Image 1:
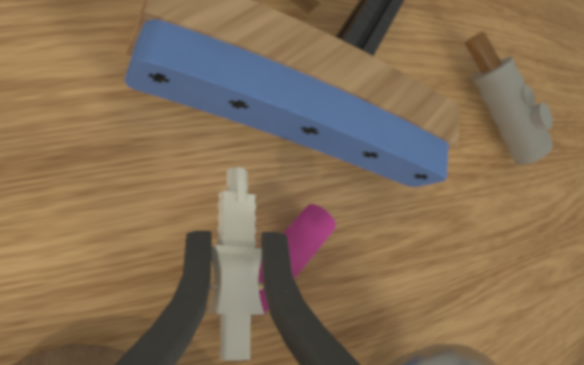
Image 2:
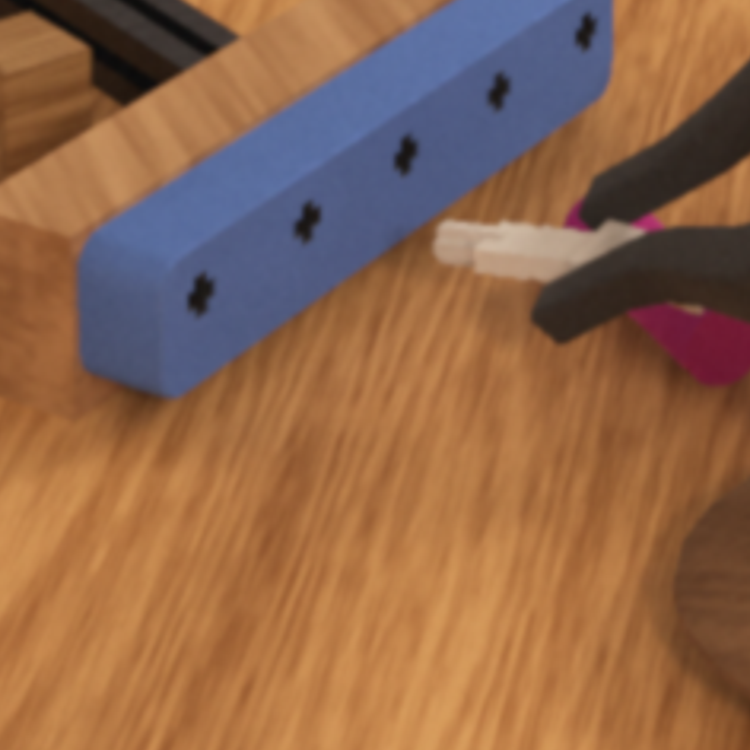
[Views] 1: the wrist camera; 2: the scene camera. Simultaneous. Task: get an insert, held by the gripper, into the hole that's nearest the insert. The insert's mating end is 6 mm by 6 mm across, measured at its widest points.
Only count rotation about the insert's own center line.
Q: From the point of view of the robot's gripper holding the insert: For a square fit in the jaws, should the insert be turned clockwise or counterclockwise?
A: counterclockwise
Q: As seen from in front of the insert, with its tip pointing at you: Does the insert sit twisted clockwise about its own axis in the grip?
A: no
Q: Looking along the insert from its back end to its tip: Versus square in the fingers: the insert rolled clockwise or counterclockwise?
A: clockwise
